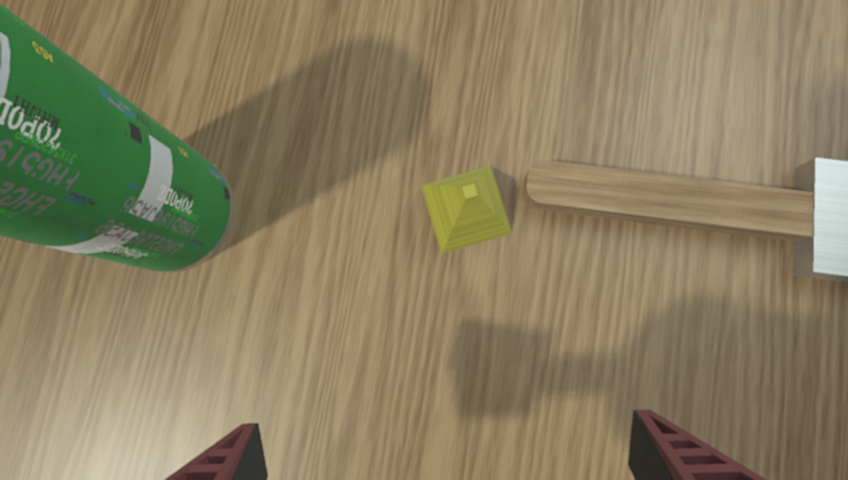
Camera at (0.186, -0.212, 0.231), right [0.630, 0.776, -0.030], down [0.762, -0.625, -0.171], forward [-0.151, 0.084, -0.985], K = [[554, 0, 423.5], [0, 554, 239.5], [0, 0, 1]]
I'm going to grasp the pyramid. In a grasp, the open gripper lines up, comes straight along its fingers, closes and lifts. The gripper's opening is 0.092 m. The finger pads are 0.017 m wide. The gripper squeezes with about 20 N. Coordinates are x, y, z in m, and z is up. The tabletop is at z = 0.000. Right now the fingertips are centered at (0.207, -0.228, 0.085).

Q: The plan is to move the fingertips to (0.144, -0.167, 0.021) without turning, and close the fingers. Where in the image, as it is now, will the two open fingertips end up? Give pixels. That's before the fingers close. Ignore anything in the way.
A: (346, 184) and (581, 173)

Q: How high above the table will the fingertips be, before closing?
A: 0.021 m

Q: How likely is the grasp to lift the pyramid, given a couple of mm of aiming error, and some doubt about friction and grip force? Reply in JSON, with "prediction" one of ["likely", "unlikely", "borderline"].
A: {"prediction": "likely"}

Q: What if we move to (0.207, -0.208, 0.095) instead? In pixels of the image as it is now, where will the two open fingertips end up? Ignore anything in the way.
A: (319, 401) and (709, 387)

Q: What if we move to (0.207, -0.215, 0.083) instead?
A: (308, 413) and (666, 401)
